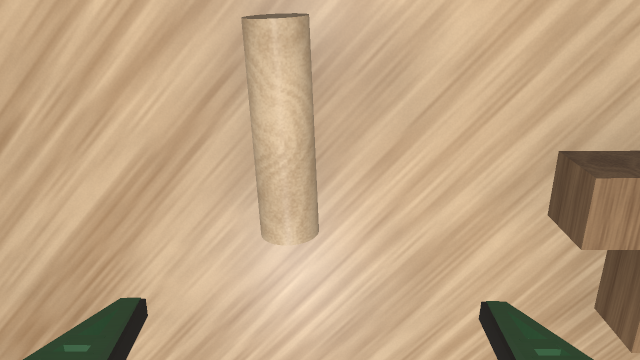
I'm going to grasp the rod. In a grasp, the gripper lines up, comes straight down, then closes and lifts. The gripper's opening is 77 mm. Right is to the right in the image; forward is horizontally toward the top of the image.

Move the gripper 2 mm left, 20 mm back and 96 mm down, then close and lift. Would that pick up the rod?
Yes

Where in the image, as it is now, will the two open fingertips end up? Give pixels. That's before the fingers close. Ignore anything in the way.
[217, 210] and [401, 212]

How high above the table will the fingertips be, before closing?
7 mm
